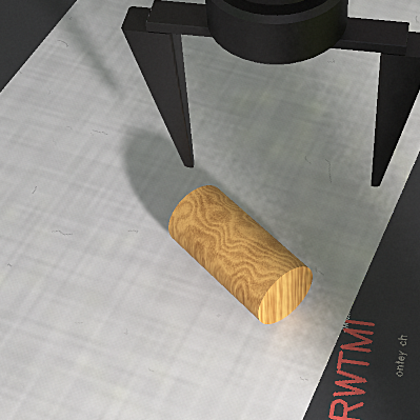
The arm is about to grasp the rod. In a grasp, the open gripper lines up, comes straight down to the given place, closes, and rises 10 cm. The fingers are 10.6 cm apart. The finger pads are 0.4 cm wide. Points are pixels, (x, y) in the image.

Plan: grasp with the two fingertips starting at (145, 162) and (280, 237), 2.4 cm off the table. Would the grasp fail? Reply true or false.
true
